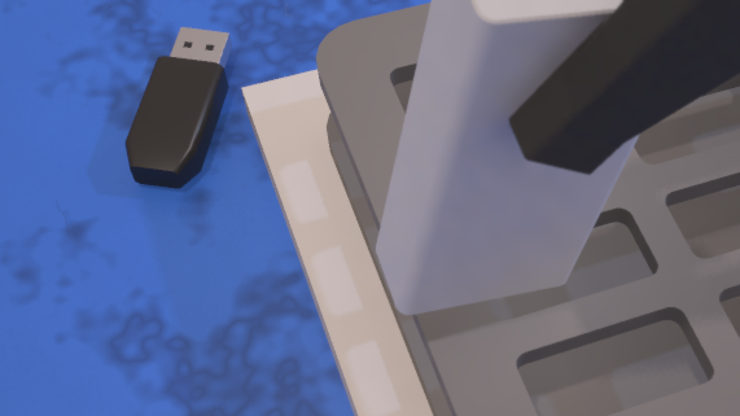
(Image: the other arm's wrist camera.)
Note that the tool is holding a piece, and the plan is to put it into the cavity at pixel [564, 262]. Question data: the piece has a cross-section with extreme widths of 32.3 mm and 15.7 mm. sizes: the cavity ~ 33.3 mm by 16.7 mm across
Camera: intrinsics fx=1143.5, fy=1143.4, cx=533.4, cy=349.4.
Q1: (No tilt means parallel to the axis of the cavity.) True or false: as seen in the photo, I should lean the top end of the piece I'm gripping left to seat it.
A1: True
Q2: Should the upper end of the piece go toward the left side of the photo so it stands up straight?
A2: Yes
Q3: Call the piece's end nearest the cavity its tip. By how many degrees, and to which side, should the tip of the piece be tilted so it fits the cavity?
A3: 11° to the right
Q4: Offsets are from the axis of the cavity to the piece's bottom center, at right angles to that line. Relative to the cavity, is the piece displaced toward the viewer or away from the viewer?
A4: Toward the viewer
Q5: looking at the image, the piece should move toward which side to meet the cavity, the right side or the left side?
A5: the right side
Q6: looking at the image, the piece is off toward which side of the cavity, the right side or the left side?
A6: the left side
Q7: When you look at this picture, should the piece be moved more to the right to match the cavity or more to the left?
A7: right
